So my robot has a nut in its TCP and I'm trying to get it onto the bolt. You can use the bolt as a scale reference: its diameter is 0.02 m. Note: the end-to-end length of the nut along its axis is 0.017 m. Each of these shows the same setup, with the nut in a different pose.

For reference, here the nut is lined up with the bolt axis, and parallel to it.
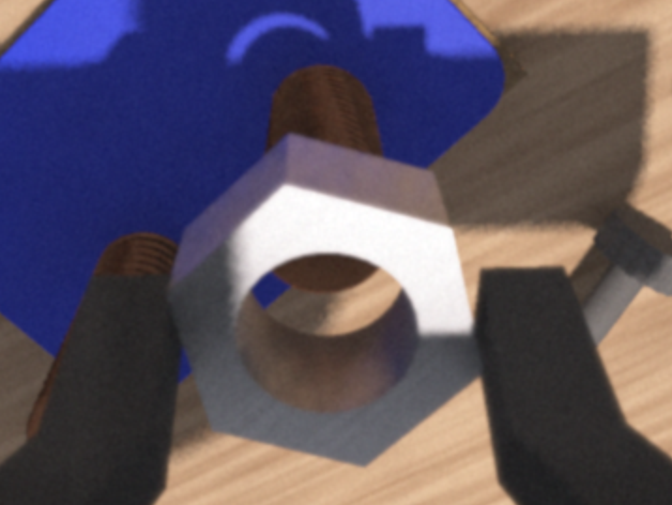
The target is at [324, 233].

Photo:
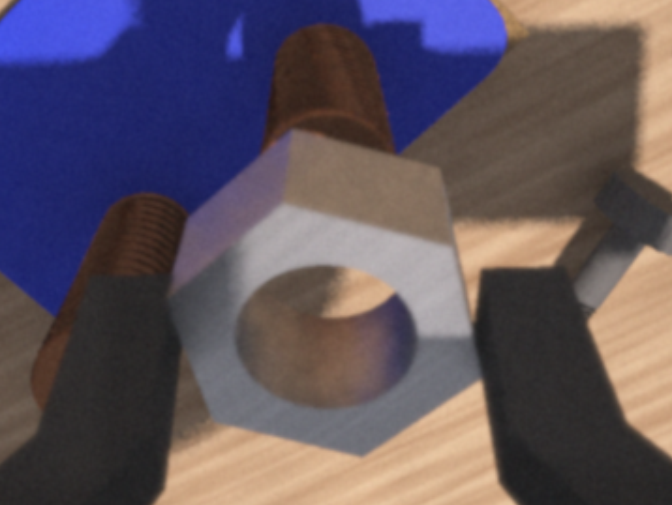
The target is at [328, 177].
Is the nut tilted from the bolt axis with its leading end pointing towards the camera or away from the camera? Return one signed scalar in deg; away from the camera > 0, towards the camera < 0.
-8.5
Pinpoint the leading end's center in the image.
[329, 252]

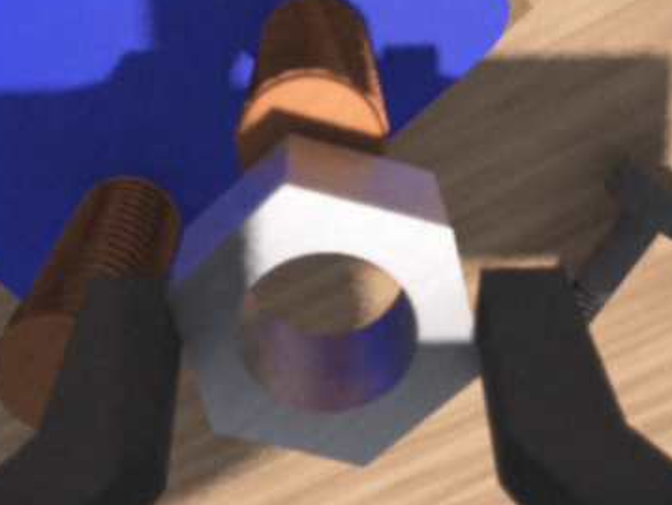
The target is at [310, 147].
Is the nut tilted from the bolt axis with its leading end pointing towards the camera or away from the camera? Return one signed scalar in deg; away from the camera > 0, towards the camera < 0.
-0.5
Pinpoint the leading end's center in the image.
[325, 264]

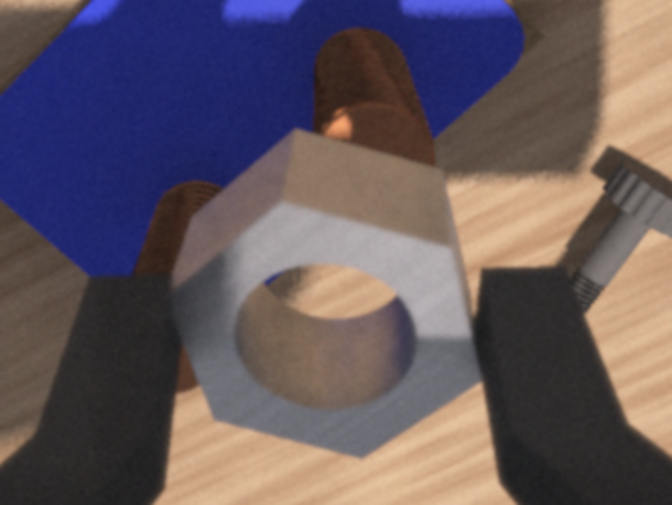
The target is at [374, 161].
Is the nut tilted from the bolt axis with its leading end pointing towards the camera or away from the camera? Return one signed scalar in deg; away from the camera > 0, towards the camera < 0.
-7.7
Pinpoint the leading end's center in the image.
[332, 253]

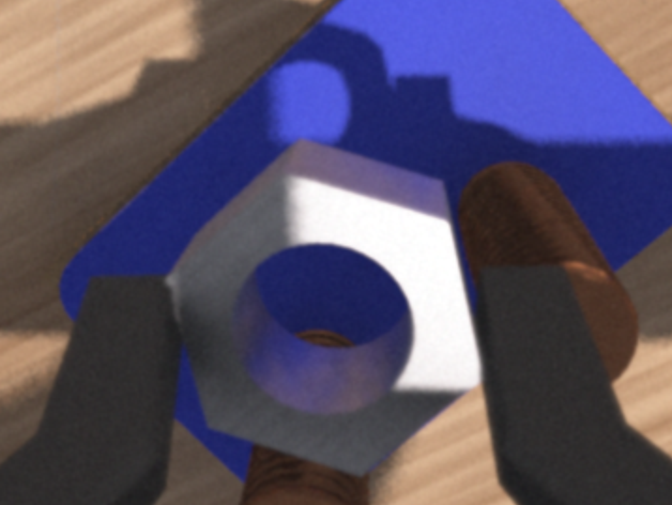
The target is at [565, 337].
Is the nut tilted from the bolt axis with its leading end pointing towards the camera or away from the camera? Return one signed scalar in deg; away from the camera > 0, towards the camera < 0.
1.2
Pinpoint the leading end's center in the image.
[334, 274]

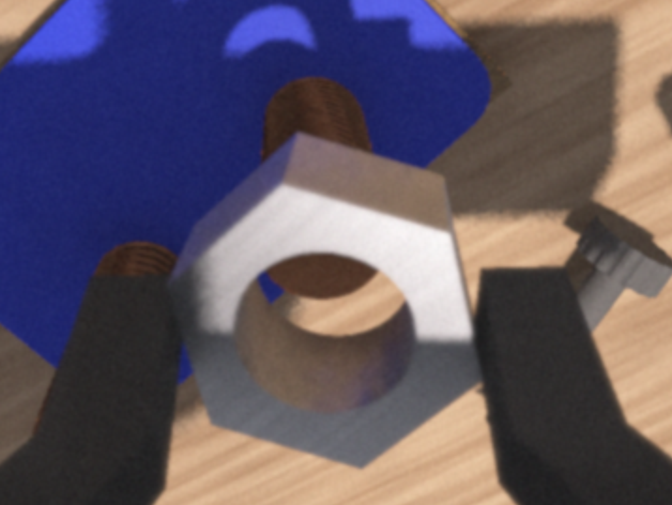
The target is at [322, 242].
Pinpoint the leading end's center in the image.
[334, 264]

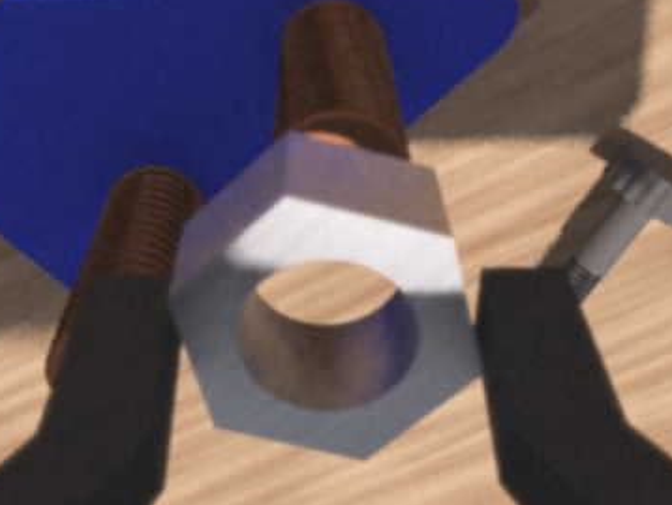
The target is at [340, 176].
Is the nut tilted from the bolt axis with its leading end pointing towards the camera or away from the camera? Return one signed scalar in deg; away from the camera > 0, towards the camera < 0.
0.0
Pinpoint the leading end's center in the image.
[325, 257]

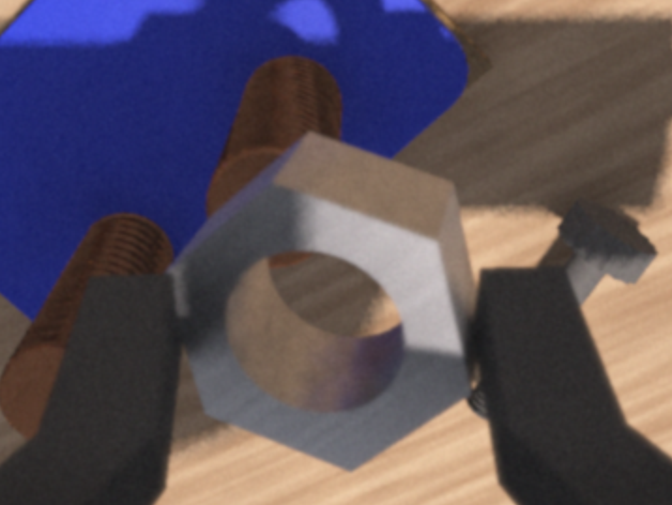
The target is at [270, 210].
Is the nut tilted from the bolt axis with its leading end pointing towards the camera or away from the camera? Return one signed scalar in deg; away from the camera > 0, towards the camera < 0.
-1.4
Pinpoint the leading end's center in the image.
[344, 265]
